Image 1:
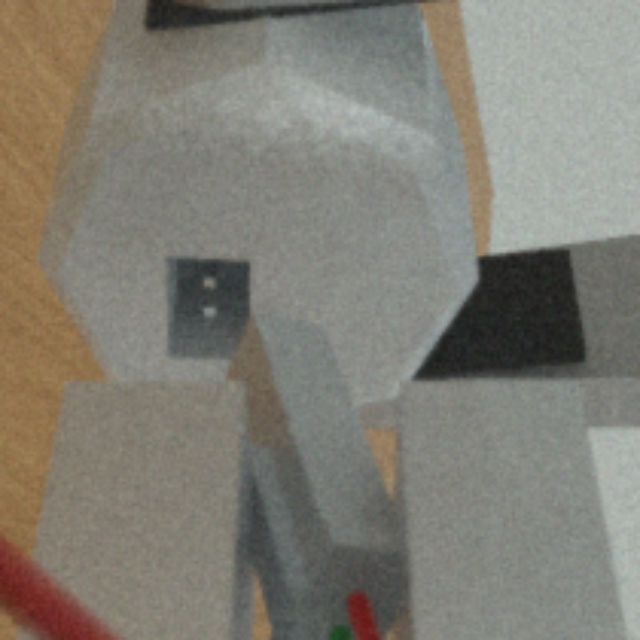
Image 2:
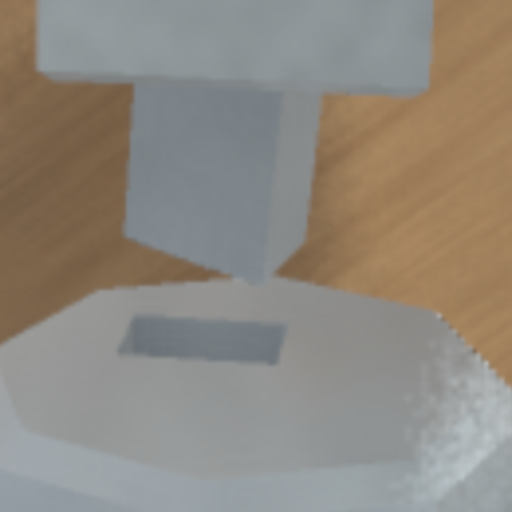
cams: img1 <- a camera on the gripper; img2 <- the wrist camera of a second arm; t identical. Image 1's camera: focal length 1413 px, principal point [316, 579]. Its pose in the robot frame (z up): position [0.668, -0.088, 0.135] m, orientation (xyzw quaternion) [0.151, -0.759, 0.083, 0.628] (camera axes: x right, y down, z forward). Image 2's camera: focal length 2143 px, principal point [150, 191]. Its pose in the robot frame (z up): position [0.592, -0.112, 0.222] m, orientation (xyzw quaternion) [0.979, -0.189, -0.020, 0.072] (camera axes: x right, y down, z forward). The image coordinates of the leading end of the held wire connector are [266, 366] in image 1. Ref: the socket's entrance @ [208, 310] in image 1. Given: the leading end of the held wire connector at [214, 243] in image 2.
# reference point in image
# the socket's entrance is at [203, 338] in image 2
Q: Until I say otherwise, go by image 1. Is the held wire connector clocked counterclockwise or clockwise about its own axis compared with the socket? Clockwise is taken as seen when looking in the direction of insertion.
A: clockwise
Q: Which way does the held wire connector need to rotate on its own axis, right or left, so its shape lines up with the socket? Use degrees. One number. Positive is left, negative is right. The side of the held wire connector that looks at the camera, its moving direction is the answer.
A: 19
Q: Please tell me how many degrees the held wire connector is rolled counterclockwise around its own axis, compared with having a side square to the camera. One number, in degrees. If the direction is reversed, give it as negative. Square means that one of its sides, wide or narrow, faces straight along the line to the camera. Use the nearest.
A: -35
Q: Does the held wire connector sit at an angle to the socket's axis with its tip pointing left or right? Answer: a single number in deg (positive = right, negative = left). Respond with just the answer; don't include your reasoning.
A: -12
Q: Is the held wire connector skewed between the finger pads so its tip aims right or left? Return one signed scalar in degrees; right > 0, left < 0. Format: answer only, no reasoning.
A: -12
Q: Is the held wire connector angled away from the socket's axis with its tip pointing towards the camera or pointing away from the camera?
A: away
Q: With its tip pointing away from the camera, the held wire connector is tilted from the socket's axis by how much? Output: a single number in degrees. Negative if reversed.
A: 6
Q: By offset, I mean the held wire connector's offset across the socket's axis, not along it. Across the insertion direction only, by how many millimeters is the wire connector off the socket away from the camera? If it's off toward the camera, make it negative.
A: -1.3 mm
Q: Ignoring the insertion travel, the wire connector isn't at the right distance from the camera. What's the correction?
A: Move it farther from the camera.
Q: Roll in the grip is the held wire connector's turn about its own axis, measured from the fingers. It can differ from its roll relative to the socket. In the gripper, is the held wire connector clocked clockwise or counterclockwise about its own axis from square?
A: clockwise
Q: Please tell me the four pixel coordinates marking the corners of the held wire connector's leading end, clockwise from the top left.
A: [250, 307], [322, 323], [280, 421], [211, 408]
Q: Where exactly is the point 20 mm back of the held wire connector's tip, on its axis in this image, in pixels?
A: [331, 566]
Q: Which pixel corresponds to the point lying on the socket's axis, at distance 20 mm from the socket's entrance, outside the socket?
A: [190, 516]
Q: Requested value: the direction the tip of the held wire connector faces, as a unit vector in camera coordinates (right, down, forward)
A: [-0.21, -0.67, 0.71]
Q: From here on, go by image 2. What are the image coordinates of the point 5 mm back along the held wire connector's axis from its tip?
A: [222, 160]
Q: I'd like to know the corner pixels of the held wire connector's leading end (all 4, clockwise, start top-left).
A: [123, 241], [169, 199], [304, 245], [261, 290]
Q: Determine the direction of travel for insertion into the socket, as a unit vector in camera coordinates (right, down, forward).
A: [0.00, 0.95, 0.32]
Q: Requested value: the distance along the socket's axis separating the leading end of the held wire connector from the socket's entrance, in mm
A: 7.1 mm
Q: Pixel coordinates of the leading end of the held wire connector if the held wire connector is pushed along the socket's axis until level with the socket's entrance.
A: [213, 370]
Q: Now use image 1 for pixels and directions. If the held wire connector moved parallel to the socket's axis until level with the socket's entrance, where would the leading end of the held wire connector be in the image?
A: [269, 300]
